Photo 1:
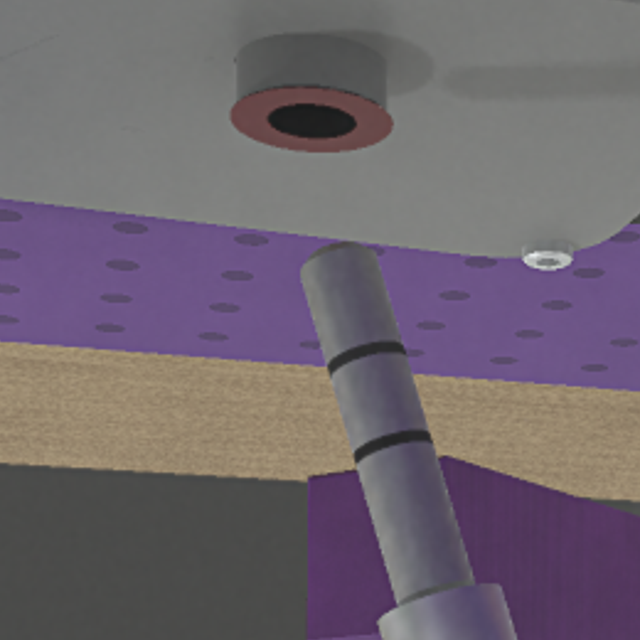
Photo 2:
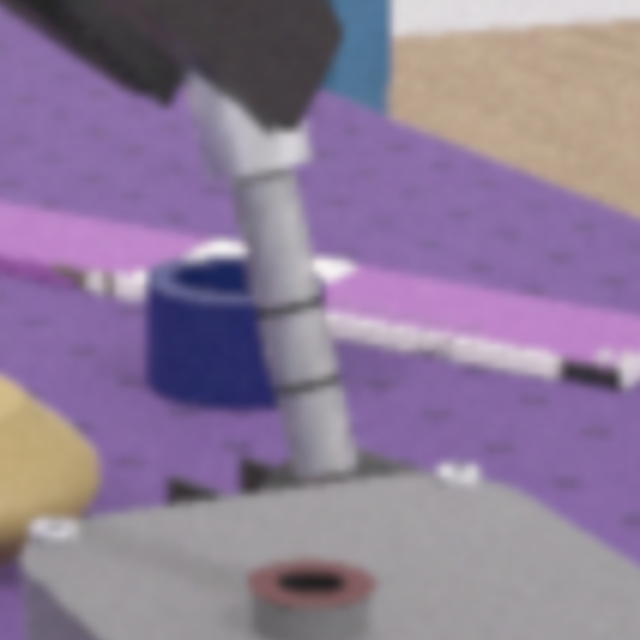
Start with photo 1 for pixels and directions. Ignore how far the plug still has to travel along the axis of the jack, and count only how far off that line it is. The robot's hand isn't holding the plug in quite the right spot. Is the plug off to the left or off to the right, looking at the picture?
It's off to the right.

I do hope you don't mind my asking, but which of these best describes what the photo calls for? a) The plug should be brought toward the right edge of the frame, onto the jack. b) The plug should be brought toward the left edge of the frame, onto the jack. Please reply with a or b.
b

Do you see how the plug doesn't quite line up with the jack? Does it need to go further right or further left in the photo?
It needs to go further left.

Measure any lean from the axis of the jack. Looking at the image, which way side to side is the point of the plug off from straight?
Left

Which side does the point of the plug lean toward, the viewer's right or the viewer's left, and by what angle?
The viewer's left, 16.2°

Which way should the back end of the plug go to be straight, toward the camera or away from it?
Away from the camera, by 4.2°.

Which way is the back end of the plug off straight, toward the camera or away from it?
Toward the camera, by 4.2°.

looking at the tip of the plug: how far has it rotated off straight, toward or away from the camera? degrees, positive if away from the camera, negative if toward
+4.2°

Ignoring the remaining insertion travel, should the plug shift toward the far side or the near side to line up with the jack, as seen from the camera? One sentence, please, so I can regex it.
It should shift toward the near side.

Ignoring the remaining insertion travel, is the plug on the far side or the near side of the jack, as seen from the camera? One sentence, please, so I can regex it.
It is on the far side.
